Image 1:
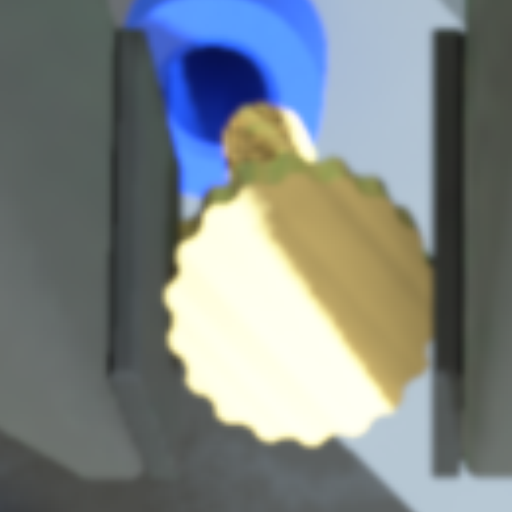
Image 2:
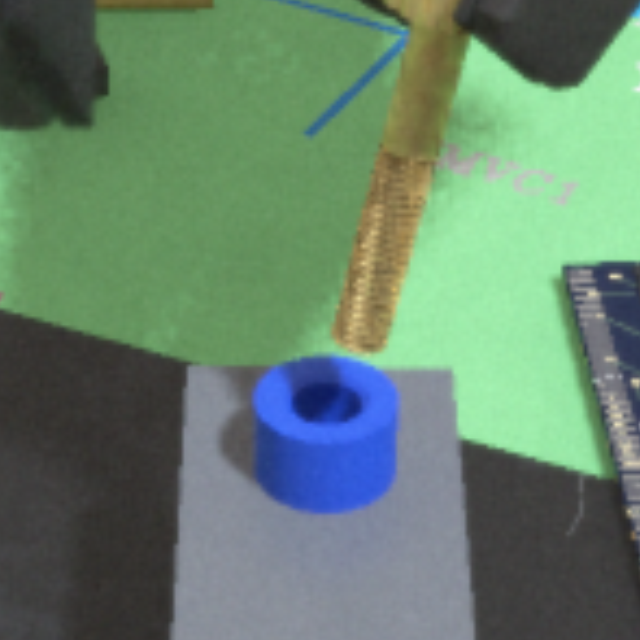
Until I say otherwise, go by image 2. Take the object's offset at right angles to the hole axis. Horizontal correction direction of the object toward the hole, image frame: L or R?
L

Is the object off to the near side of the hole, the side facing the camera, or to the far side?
near

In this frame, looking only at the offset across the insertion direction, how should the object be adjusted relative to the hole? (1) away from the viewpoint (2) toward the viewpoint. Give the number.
1

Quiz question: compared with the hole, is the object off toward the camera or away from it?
Toward it

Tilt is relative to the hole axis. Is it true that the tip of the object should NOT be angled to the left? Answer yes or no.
yes

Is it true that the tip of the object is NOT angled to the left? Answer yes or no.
no

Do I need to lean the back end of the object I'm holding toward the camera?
Yes.
